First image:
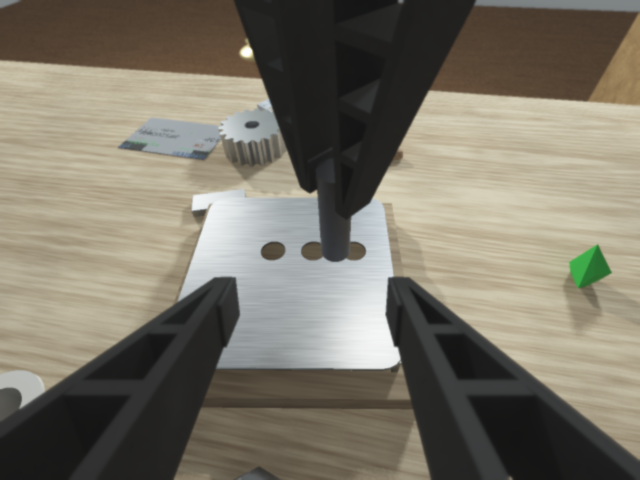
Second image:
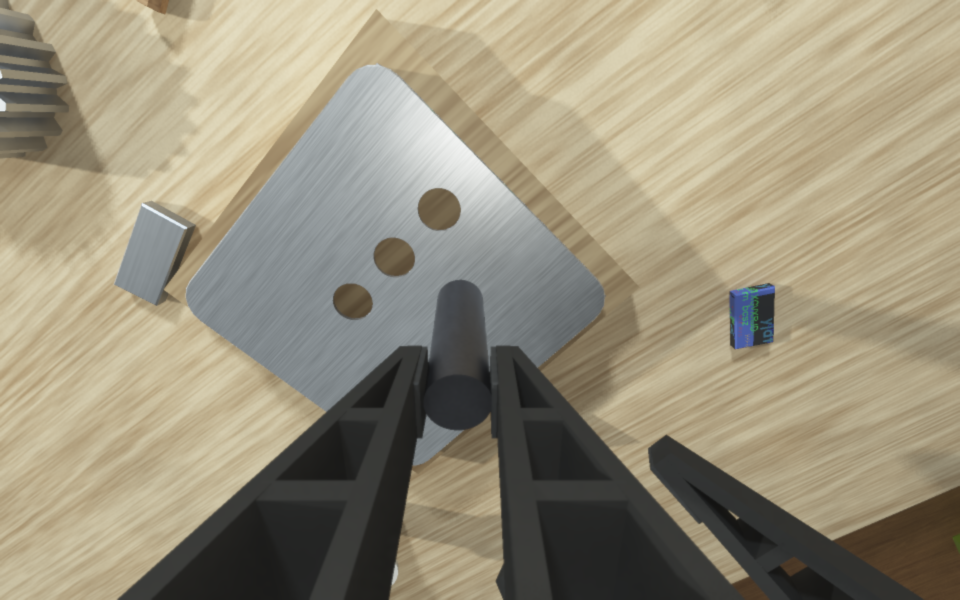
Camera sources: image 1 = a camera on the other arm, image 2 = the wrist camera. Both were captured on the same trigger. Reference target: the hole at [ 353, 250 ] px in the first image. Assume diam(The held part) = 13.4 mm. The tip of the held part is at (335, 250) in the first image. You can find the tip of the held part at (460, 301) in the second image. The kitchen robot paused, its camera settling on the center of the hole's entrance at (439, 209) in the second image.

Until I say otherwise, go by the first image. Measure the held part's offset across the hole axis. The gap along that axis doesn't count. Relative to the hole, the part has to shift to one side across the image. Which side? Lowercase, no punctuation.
right
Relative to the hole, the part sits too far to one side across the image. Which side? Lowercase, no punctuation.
left
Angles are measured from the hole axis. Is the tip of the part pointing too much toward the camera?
No
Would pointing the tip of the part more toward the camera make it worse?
No
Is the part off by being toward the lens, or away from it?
Toward the lens, 21.1 mm.
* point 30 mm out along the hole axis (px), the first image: (356, 211)
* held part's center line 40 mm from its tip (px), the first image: (334, 186)
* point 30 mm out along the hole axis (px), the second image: (429, 231)
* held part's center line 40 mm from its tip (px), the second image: (458, 380)
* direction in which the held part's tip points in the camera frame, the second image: [-0.03, -0.42, 0.91]
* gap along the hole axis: 25.1 mm
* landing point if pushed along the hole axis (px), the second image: (463, 273)
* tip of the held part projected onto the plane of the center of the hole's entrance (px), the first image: (335, 281)
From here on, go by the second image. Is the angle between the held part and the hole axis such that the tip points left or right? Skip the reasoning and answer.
left
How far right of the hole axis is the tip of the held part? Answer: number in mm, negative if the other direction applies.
7.5
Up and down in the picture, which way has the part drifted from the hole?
Down
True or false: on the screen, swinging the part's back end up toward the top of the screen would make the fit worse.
False
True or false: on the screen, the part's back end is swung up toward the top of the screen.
False
